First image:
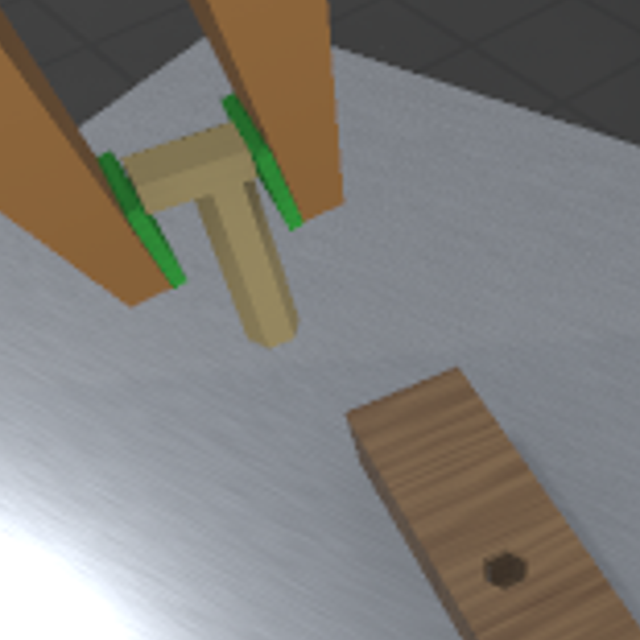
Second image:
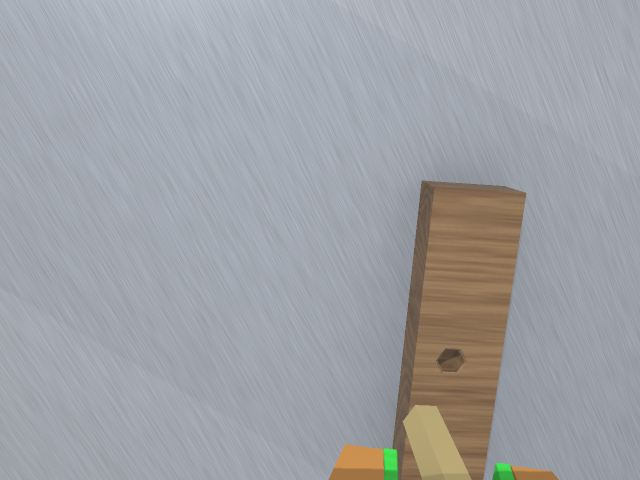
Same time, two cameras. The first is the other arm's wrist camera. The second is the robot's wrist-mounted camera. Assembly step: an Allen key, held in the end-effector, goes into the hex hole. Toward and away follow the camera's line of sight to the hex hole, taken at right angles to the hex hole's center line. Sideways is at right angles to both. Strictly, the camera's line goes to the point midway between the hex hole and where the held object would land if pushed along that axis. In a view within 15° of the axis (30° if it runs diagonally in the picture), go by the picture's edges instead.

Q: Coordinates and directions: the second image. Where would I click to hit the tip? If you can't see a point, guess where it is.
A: (423, 421)

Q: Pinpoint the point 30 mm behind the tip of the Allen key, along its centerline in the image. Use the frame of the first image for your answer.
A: (215, 163)

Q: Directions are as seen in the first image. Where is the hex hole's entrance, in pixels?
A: (506, 568)

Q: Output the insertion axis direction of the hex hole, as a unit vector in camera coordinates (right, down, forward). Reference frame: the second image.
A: [-0.04, -0.21, 0.98]

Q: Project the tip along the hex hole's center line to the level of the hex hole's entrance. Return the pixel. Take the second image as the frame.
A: (378, 310)

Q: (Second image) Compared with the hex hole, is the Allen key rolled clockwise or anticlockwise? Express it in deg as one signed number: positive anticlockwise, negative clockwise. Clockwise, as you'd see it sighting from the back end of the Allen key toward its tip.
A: 0

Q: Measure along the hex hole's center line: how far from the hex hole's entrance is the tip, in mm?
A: 64 mm

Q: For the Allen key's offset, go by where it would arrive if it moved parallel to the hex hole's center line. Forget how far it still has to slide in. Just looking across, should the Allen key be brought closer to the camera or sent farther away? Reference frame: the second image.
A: farther away

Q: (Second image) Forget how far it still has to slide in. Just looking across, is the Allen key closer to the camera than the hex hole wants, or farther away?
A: closer

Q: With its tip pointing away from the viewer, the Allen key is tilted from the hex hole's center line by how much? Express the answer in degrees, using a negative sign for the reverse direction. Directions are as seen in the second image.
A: 0

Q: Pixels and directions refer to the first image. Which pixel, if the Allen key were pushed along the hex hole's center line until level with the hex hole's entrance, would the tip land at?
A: (357, 564)

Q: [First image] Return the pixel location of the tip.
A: (274, 331)

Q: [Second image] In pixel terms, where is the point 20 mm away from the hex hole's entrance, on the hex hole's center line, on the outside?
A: (470, 392)

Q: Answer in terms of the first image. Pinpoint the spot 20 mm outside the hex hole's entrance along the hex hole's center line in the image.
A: (496, 508)

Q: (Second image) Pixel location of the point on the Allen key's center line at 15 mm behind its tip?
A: (442, 468)

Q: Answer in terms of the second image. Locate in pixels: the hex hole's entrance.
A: (451, 361)
